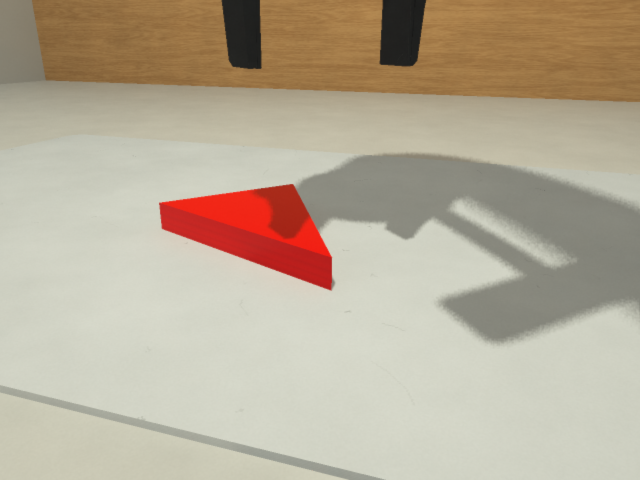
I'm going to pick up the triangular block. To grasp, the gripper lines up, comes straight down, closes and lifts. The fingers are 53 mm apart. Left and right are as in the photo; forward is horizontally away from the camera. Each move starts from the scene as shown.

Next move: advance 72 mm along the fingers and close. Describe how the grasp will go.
It's held firmly, and lifts cleanly.

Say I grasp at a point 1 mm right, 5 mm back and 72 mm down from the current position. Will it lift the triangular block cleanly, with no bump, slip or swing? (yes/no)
yes

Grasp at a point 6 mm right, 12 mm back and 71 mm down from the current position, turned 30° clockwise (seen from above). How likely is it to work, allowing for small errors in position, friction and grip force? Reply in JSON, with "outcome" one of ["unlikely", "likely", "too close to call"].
{"outcome": "unlikely"}

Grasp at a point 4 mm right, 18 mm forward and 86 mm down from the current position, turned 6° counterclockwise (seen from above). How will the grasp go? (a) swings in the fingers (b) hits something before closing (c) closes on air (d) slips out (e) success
b

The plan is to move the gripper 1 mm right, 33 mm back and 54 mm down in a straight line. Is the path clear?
Yes

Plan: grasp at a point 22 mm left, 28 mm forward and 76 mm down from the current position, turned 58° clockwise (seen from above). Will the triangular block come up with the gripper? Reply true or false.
false

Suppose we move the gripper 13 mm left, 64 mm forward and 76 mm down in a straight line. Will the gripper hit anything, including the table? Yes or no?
Yes

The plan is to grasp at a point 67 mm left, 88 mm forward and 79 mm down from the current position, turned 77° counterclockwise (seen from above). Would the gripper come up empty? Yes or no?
Yes

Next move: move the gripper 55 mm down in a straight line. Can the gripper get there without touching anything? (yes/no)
yes
